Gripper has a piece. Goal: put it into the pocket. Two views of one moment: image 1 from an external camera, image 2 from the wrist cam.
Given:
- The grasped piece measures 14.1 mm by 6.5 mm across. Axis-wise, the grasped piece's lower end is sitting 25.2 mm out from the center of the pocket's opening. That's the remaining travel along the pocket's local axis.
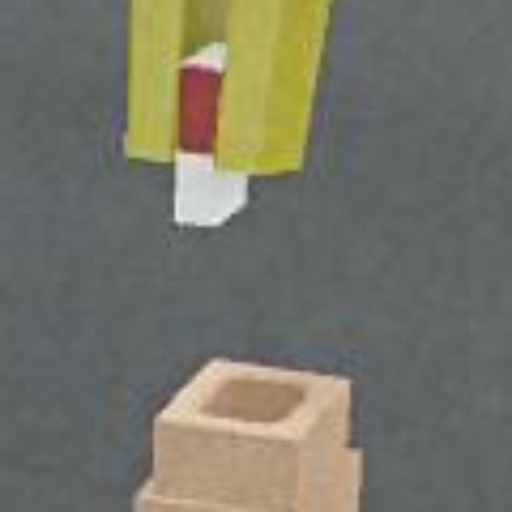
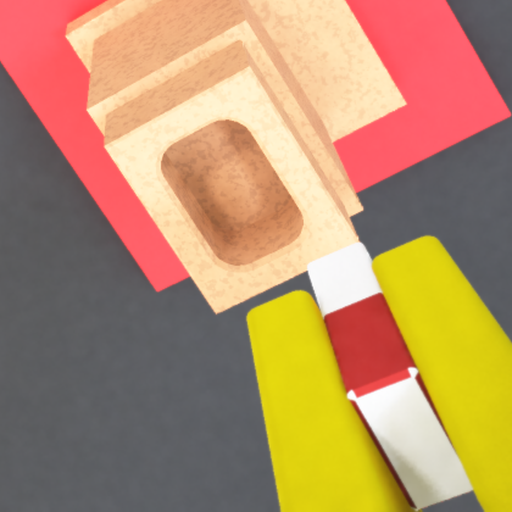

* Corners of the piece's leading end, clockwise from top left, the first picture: x=178, y=222, x=207, y=200, x=241, y=205, x=213, y=228
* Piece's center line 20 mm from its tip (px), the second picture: x=405, y=416
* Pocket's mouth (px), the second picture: x=232, y=196
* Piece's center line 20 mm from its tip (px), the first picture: x=215, y=81

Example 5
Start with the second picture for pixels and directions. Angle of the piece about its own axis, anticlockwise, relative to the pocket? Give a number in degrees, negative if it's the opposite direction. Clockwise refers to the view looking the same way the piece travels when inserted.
-3

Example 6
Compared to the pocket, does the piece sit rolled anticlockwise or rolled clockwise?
Clockwise
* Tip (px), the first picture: x=210, y=214
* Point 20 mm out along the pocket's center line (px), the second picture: x=248, y=272
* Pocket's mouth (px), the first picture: x=254, y=397
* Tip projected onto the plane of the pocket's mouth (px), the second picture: x=321, y=199
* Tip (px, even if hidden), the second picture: x=360, y=301
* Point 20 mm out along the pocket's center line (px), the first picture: x=260, y=268
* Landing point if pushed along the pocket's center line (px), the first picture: x=204, y=376

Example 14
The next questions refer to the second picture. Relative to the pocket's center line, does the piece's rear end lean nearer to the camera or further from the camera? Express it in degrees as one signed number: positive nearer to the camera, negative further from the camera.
0
